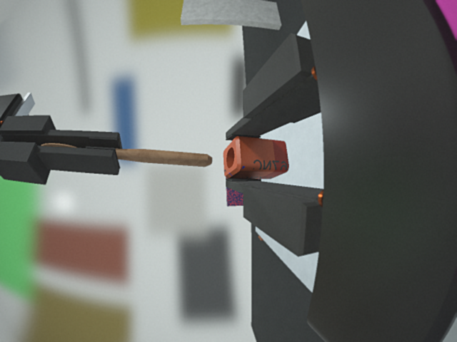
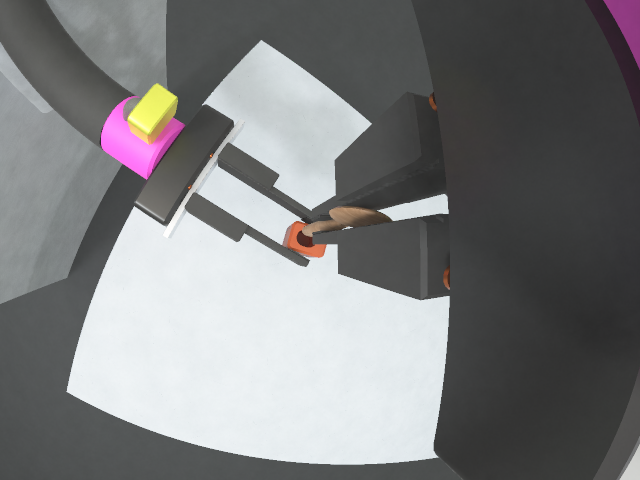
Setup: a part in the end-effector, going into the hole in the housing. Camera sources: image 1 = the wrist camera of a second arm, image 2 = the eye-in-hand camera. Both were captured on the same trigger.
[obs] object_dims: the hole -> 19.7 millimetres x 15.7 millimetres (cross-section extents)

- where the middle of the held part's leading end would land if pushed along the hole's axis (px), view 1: (231, 161)

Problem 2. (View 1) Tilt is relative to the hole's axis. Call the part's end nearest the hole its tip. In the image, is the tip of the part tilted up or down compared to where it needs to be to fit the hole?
down

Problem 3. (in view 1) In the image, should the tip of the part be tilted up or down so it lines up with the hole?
up
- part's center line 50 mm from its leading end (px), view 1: (144, 155)
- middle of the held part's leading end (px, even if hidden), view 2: (308, 231)

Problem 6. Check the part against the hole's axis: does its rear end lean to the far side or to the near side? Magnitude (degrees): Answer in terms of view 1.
far side, 1°
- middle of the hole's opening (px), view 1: (230, 157)
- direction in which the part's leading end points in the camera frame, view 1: [0.94, 0.07, 0.33]
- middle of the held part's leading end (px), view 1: (211, 161)
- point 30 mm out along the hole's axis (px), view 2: (314, 236)
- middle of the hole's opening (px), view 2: (306, 238)
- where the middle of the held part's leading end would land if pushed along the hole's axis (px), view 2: (304, 233)
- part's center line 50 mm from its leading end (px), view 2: (322, 228)

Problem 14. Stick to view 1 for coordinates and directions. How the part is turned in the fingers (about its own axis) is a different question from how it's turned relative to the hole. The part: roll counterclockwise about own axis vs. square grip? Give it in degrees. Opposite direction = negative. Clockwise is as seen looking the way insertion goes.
-19

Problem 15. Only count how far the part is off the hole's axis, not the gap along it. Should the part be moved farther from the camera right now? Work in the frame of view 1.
Yes

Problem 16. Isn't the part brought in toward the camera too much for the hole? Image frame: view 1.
Yes
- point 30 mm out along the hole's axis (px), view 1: (192, 156)
